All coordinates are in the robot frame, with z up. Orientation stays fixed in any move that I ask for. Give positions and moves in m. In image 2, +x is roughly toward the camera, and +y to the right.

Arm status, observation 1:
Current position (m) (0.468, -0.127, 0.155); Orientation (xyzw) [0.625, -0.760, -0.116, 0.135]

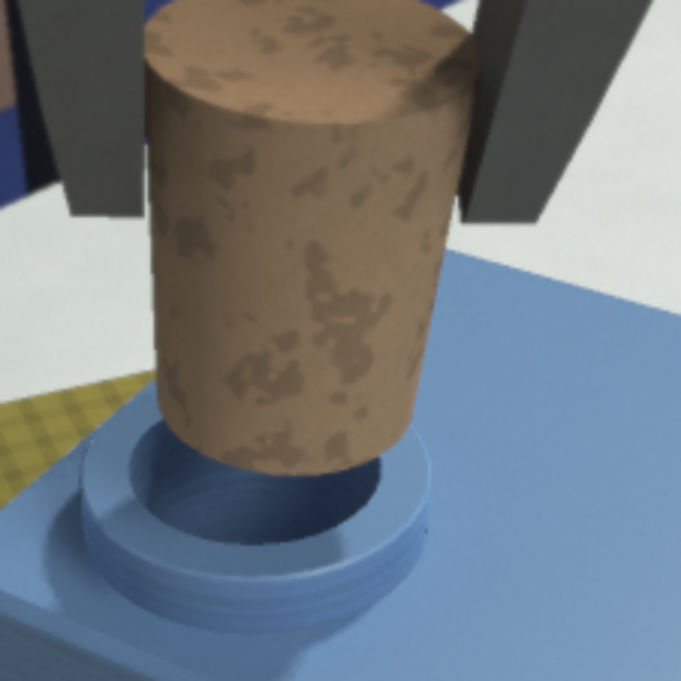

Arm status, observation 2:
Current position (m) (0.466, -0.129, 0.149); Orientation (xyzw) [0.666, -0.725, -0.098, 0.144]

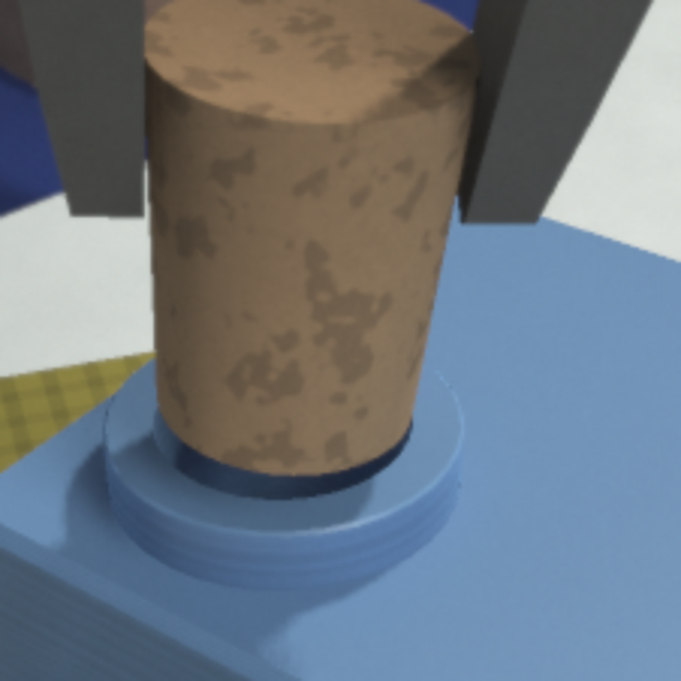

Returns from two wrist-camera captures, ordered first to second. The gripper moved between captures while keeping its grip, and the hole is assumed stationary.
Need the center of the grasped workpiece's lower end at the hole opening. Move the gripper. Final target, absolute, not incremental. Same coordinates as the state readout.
(0.460, -0.129, 0.142)

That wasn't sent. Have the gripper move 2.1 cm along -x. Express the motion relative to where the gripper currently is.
(-0.021, 0.000, 0.000)
